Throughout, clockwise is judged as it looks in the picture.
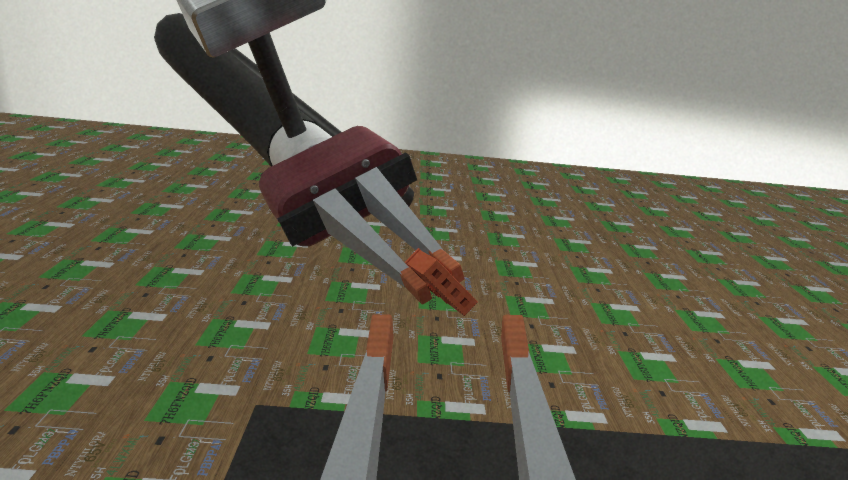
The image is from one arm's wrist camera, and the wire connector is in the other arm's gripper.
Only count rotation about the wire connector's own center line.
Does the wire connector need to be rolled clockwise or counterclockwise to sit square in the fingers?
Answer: Clockwise

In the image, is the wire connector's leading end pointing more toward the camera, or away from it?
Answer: Toward

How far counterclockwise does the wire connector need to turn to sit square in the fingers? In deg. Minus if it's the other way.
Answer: -18
